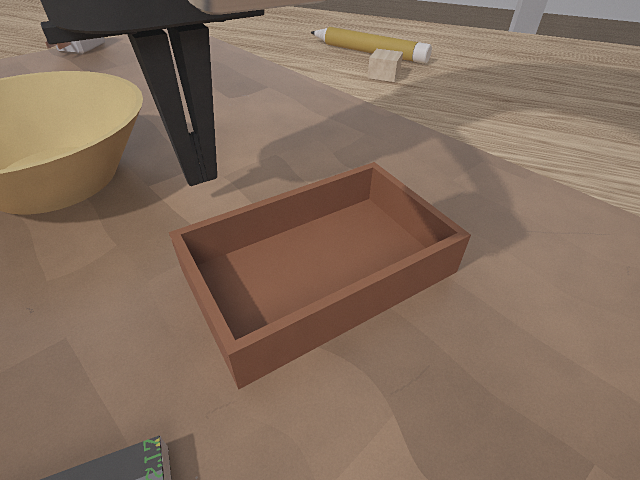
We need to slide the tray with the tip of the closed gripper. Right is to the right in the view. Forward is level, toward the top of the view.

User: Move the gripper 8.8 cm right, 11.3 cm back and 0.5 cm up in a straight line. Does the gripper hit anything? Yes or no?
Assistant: Yes
